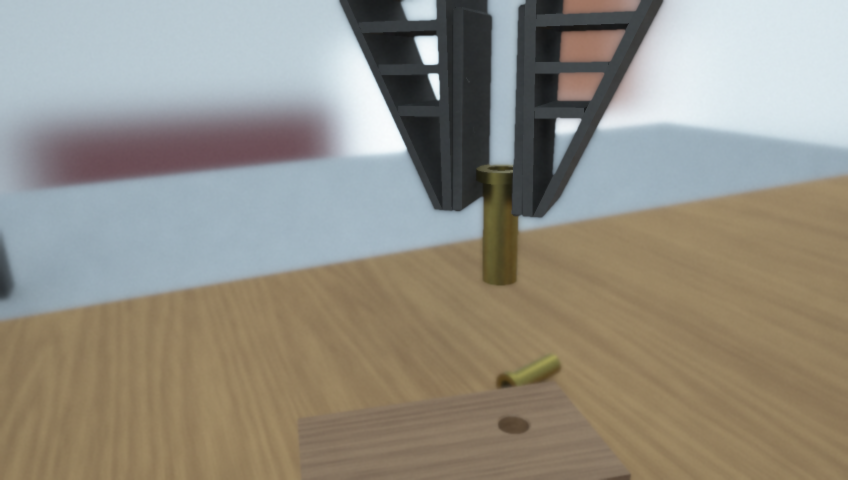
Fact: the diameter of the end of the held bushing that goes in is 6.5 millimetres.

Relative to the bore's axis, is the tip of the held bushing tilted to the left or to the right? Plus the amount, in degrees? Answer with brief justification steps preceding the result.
Tip at (499, 279)
20 mm back along its center line: (501, 172)
If it were straight, that would be at (500, 173)
The difference has a component of 0.5 px to the right
At about 5.77 px/mm, that's 0.5 / 5.77 = 0.1 mm
Its back end leans asin(0.1 / 20) = 0° that way
=> 0 deg
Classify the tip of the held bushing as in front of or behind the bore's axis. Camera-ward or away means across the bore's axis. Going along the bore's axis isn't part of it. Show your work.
Tip at (499, 279), bore at (513, 423)
Gap along the axis ≈ 38.8 mm
Pushed straight in, it lands at (497, 456)
Its miss has a component of 33.6 px toward the viewer
Scale that way ≈ 2.86 px/mm
Offset = 33.6 / 2.86 = 11.7 mm
=> in front
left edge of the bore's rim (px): (497, 422)
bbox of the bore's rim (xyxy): [497, 414, 529, 432]
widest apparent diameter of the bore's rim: 31 px
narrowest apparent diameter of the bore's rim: 18 px
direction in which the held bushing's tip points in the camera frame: [0.03, 0.96, 0.30]
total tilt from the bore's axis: 2 deg
